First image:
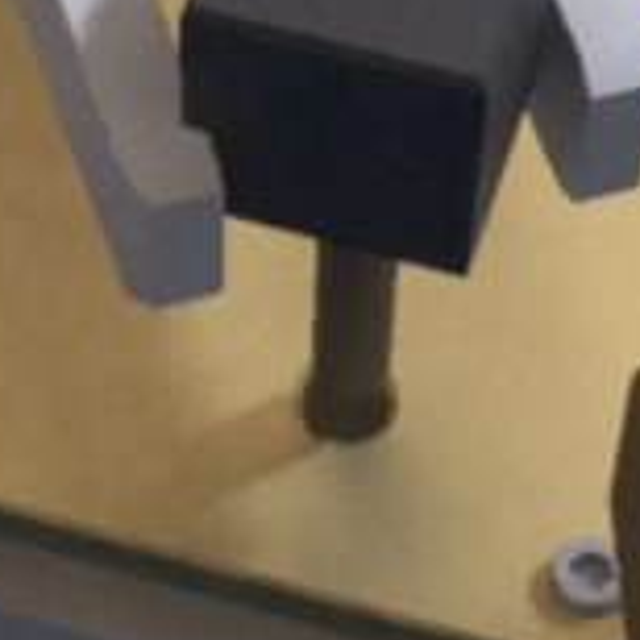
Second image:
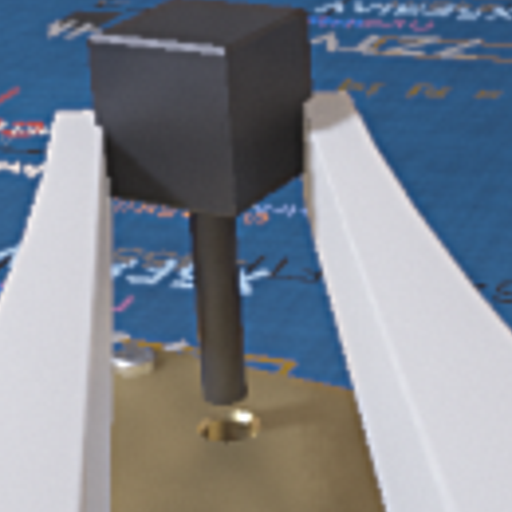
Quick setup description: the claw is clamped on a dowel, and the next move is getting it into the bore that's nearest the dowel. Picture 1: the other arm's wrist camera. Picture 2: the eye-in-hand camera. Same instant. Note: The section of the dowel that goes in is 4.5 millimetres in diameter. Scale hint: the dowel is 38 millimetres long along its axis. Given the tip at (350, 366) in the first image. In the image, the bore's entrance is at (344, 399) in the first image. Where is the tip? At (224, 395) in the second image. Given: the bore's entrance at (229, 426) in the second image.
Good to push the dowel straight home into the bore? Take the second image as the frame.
Yes. It's lined up and straight, so guide it straight in.
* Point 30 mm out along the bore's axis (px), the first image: (365, 85)
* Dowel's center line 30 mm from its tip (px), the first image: (371, 39)
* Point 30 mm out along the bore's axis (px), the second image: (209, 141)
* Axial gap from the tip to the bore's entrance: 3.5 mm
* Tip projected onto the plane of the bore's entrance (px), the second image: (227, 426)
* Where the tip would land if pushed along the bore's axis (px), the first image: (348, 398)
